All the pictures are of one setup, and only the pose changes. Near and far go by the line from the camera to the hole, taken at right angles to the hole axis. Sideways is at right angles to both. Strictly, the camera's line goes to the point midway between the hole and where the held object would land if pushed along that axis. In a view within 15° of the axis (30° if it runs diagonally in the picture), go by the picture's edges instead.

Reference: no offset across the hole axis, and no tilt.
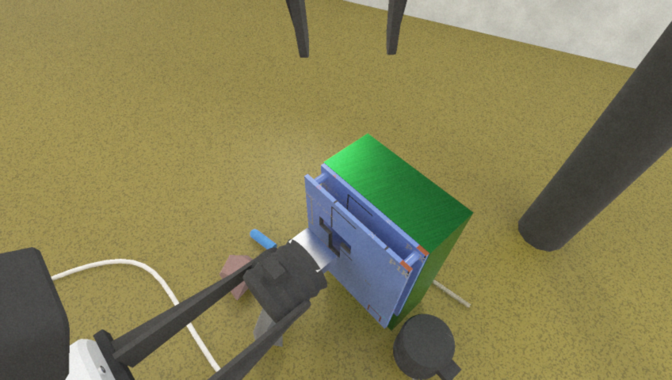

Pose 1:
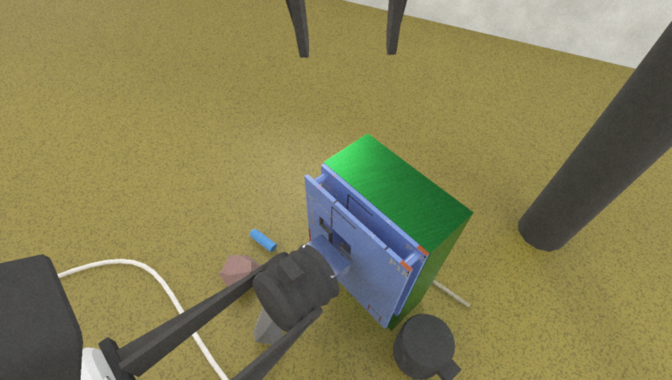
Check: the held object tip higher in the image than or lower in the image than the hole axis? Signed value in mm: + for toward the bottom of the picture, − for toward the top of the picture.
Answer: +9.5

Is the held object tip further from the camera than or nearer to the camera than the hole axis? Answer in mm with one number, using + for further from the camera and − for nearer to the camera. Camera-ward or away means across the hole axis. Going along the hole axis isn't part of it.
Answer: -3.4

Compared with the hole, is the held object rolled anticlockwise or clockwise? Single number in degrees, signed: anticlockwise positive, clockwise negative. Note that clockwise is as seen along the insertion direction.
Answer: 0
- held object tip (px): (333, 259)
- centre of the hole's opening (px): (334, 242)
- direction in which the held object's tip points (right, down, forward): [0.73, -0.44, 0.52]

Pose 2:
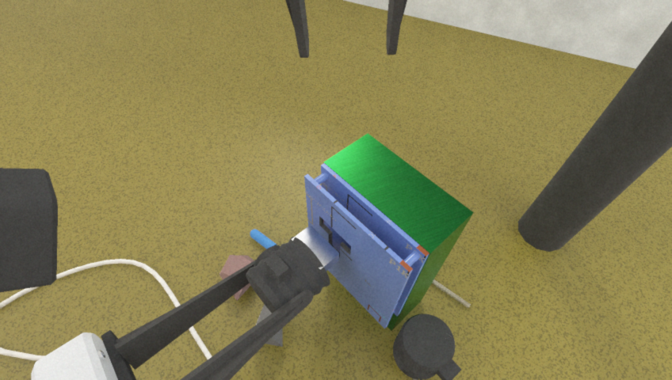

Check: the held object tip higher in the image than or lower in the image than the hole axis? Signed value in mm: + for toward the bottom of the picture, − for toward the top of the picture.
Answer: -0.3

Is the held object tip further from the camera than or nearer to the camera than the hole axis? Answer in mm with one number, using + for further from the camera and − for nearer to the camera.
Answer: -0.2

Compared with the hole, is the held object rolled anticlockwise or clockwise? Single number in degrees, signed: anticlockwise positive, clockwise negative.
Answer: 0
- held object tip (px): (325, 249)
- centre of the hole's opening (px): (334, 242)
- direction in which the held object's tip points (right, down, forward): [0.73, -0.54, 0.41]

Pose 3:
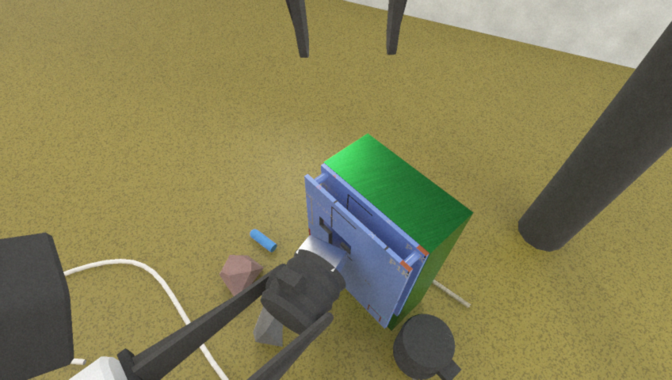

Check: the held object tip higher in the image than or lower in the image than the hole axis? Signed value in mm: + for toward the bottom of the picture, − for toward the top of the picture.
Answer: +5.3

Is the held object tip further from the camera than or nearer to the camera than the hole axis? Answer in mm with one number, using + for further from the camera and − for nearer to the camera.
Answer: -2.1

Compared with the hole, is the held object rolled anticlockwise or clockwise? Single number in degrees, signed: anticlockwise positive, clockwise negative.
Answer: +10
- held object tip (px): (331, 254)
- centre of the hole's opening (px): (334, 242)
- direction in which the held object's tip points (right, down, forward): [0.53, -0.67, 0.52]

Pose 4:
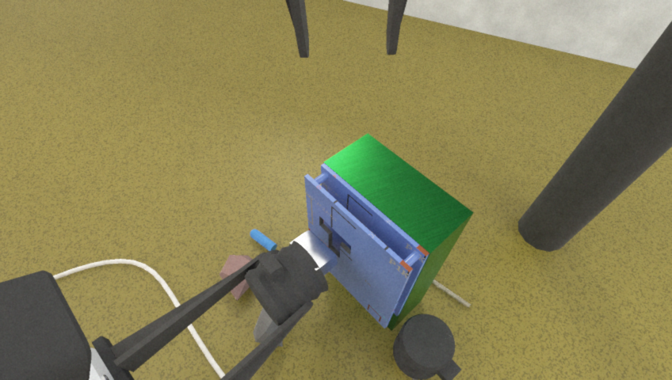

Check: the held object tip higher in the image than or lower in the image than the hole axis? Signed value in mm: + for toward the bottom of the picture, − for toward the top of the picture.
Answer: +2.6

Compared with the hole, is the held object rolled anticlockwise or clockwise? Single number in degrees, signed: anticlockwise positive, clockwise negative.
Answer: +10
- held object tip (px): (325, 254)
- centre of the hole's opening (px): (334, 242)
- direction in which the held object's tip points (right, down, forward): [0.77, -0.51, 0.39]

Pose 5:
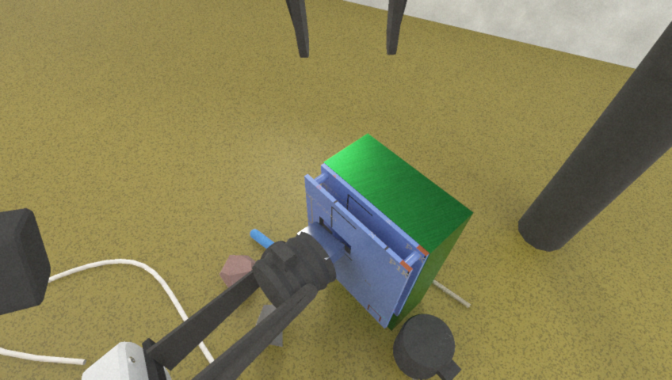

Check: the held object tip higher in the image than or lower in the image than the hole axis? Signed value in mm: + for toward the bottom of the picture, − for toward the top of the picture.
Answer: +0.3

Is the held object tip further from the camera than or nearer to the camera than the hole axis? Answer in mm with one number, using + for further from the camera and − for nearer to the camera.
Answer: +0.2

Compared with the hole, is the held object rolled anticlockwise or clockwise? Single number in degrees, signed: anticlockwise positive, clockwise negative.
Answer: +7
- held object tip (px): (330, 245)
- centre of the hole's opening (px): (334, 242)
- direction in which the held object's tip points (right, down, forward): [0.73, -0.49, 0.48]

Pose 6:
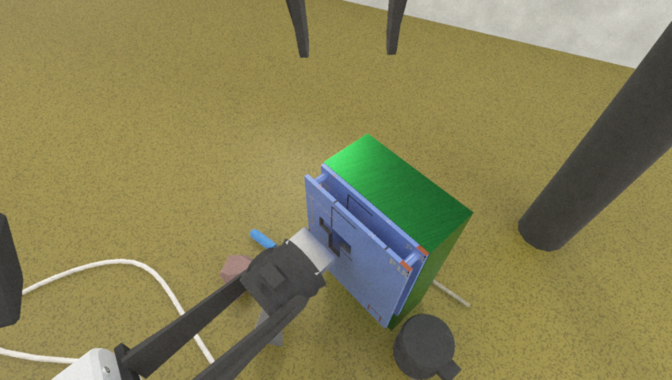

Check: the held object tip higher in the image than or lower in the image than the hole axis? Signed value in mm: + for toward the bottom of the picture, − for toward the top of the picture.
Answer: -2.4

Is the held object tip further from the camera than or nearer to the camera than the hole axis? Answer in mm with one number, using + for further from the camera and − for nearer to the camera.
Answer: -5.5

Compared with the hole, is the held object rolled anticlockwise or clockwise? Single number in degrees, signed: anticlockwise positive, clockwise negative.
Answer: -7
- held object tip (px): (320, 248)
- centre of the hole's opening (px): (334, 242)
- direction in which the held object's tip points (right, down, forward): [0.71, -0.60, 0.36]

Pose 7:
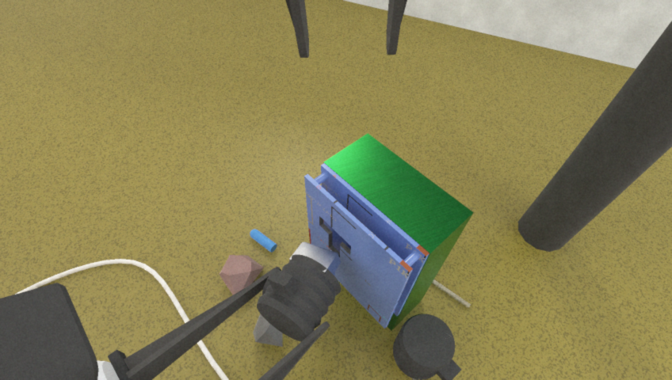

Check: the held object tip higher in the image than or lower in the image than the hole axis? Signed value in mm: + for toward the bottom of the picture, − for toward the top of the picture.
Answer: +5.9

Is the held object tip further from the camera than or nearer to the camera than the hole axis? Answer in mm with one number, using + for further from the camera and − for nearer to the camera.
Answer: +4.6

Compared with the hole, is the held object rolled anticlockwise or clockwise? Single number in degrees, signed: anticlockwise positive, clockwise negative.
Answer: +19
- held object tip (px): (325, 259)
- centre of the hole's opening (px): (334, 242)
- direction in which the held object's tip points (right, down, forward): [0.50, -0.65, 0.57]
